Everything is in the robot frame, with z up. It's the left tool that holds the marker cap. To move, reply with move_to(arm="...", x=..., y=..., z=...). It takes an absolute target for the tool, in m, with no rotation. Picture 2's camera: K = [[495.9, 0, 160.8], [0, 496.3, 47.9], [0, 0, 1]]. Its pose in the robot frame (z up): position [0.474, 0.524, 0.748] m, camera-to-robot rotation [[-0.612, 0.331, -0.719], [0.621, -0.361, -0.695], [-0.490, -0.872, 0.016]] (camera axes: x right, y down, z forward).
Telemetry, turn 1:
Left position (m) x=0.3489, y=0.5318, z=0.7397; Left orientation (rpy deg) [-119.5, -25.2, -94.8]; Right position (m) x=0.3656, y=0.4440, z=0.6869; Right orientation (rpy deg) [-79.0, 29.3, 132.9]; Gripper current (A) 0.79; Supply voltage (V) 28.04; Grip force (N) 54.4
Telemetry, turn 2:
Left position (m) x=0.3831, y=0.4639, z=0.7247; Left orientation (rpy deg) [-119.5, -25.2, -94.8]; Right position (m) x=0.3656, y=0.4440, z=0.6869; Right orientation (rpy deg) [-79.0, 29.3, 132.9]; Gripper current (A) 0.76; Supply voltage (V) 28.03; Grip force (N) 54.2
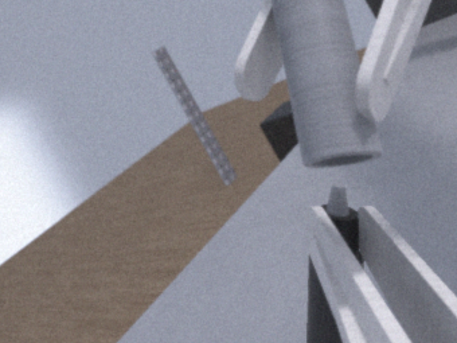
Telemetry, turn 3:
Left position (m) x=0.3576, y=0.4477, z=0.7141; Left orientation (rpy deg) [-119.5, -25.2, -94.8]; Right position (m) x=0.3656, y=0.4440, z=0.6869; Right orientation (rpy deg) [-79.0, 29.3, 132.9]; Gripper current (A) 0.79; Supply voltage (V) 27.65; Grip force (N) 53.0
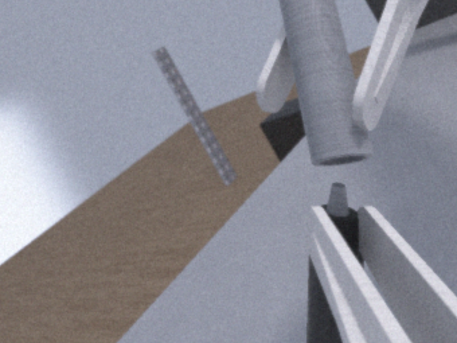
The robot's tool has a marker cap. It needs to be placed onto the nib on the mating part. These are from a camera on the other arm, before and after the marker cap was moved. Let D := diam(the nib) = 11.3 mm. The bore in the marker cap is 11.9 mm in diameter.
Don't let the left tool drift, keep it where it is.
move_to(arm="left", x=0.3576, y=0.4477, z=0.7141)
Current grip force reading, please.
53.0 N
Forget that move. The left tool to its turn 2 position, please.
move_to(arm="left", x=0.3831, y=0.4639, z=0.7247)
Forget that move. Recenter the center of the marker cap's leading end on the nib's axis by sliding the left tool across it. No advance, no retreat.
move_to(arm="left", x=0.3596, y=0.4479, z=0.7146)
